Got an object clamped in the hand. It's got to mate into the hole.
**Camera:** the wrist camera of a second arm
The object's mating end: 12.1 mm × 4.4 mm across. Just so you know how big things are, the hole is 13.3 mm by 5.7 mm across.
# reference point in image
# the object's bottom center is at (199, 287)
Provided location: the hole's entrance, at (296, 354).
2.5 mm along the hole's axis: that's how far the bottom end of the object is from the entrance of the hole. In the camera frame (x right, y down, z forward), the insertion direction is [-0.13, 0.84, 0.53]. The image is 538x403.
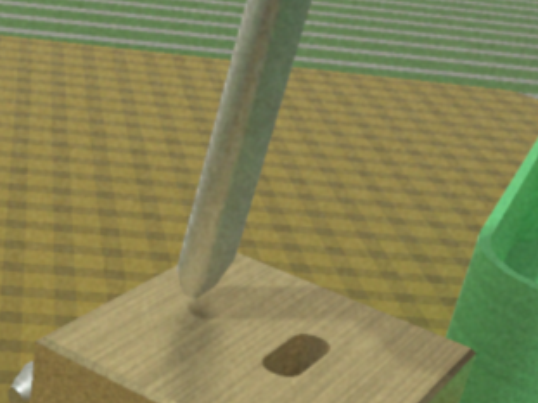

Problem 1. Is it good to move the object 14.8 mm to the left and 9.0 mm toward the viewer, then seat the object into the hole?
No. That move goes the wrong way. Swing the object's top 5 deg to the left and 3 deg away from the viewer, pivoting on its bottom. Turn it 3 deg clockwise, as seen from its top. Move the object 14.8 mm to the right and 9.0 mm toward the viewer. Then slide it straight in.
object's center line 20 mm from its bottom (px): (236, 157)
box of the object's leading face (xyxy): [182, 276, 216, 298]
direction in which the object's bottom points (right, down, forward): [-0.20, 0.79, 0.58]
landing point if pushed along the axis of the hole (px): (197, 302)
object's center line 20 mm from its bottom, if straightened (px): (223, 151)
